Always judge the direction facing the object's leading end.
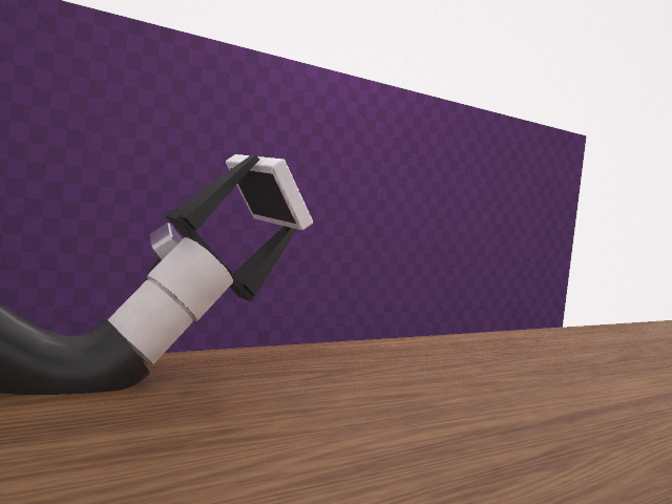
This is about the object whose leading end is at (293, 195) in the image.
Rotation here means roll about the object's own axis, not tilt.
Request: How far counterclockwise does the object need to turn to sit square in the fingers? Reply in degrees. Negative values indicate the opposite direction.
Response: 12

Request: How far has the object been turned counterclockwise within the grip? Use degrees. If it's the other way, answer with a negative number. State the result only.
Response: -12
